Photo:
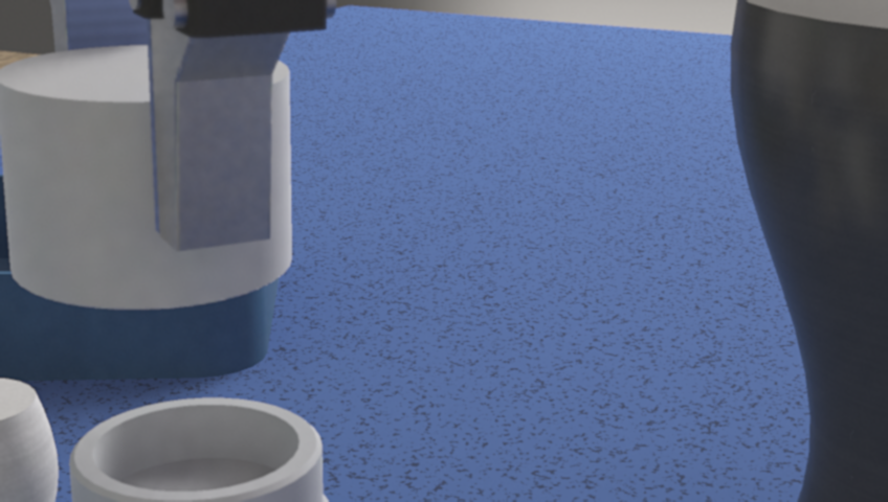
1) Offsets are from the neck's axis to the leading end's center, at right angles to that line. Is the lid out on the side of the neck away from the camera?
Yes
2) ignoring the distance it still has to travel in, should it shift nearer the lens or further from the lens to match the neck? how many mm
nearer the lens, 11 mm
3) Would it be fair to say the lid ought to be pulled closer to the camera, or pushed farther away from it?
pulled
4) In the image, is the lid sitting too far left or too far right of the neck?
Left
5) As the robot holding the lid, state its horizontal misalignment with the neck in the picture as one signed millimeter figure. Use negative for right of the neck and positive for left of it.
+5 mm
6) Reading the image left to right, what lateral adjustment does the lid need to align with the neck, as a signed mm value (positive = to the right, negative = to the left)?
+5 mm
